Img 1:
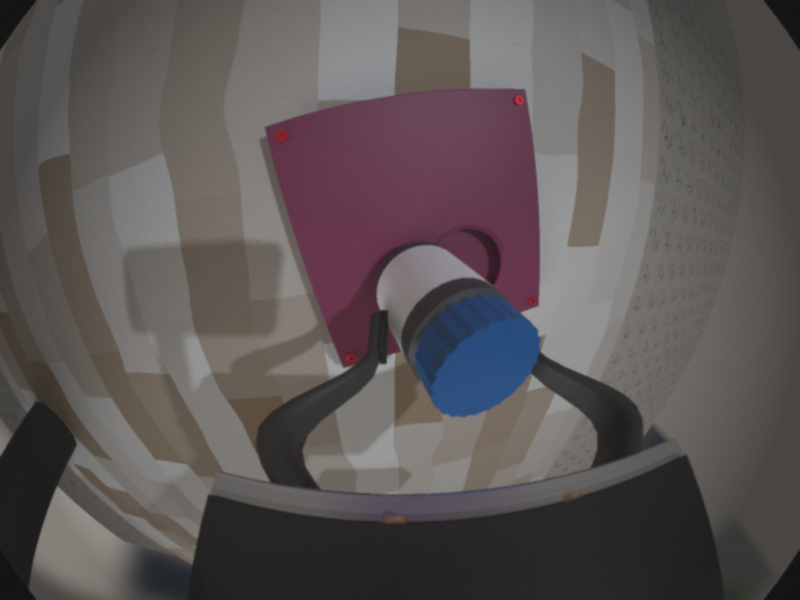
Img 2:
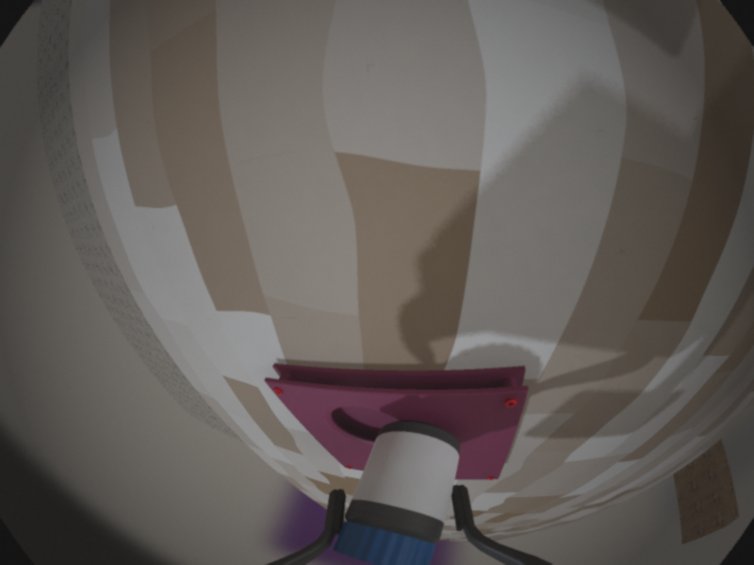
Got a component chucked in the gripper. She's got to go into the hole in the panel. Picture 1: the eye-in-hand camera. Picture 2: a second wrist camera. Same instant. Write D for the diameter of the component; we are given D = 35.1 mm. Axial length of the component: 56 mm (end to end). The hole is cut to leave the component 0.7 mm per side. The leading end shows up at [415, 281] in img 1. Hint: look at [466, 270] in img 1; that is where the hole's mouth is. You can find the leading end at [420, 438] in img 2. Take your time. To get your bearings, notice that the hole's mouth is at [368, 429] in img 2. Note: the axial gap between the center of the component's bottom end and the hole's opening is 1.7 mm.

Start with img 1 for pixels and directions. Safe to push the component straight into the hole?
No. Swing the component's rear end 5° left and 3° up in the image, pivoting on its leading end. Shift the component 23 mm right and 2 mm up in the image. Then push it straight in.
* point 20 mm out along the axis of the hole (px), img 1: [488, 289]
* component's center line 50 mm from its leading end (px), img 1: [478, 358]
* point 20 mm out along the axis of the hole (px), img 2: [357, 469]
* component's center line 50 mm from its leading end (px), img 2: [384, 549]
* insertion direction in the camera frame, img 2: [0.23, -0.57, 0.79]
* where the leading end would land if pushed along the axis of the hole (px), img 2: [420, 435]
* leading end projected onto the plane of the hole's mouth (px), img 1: [414, 280]
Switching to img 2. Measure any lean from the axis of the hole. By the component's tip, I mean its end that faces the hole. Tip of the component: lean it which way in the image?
Left
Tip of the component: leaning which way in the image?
Right
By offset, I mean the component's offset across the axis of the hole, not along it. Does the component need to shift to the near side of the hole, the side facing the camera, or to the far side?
far
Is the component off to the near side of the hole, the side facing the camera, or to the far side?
near
